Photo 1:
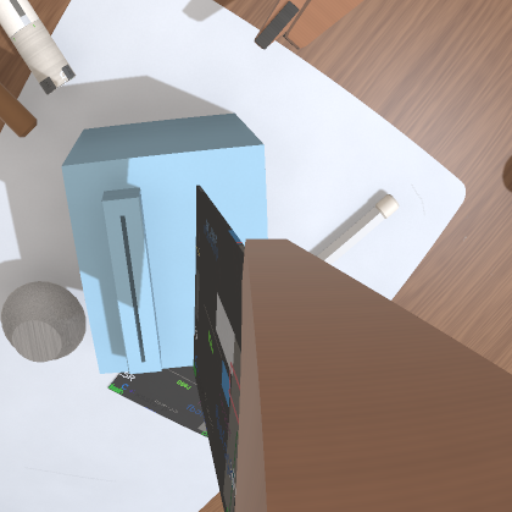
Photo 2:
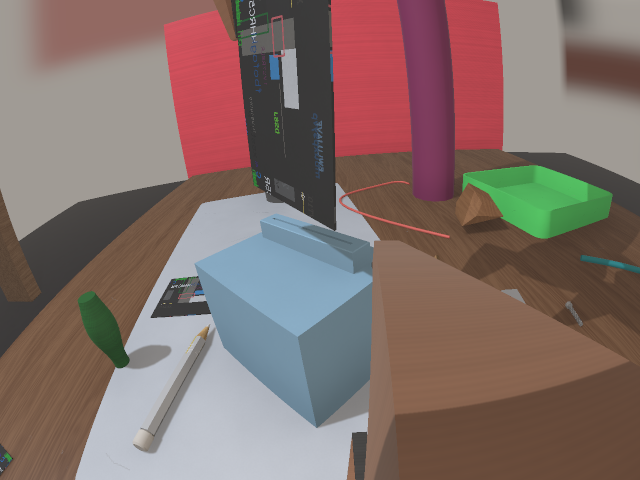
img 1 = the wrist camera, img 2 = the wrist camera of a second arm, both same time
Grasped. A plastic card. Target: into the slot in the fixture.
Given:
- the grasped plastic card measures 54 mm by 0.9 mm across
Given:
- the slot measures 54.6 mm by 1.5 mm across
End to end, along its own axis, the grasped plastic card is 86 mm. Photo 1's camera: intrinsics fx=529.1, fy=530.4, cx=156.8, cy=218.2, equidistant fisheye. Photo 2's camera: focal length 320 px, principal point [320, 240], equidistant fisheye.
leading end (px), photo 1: [196, 282]
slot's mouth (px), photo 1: [133, 294]
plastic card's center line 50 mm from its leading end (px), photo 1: [226, 373]
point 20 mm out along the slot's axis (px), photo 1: [131, 327]
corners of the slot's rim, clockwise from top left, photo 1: [120, 218], [125, 218], [145, 359], [141, 360]
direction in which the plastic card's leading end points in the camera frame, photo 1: [-0.04, -0.23, 0.97]
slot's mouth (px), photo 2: [307, 229]
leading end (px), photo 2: [288, 204]
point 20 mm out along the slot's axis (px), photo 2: [302, 189]
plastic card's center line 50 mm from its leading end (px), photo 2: [277, 71]
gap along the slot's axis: 21.7 mm
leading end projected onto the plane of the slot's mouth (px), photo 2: [295, 253]
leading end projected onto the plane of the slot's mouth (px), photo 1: [190, 250]
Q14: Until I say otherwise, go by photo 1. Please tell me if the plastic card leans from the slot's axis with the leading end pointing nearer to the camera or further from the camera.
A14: further
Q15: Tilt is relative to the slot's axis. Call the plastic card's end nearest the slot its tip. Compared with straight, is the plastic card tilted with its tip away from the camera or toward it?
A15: It's tilted with its tip away from the camera.
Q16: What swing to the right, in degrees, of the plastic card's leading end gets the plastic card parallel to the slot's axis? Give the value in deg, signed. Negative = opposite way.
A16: 2
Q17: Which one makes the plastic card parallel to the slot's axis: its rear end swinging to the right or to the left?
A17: left
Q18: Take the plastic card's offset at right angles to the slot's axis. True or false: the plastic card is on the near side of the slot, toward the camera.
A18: True
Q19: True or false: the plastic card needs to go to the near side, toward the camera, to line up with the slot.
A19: False
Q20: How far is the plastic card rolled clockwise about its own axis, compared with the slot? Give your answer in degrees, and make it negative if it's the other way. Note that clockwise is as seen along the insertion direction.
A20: 6
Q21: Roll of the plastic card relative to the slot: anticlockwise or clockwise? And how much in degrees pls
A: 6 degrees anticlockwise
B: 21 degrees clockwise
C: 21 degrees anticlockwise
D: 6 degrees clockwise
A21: D
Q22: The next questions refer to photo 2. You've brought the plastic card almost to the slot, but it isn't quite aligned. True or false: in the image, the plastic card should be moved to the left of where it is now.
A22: False
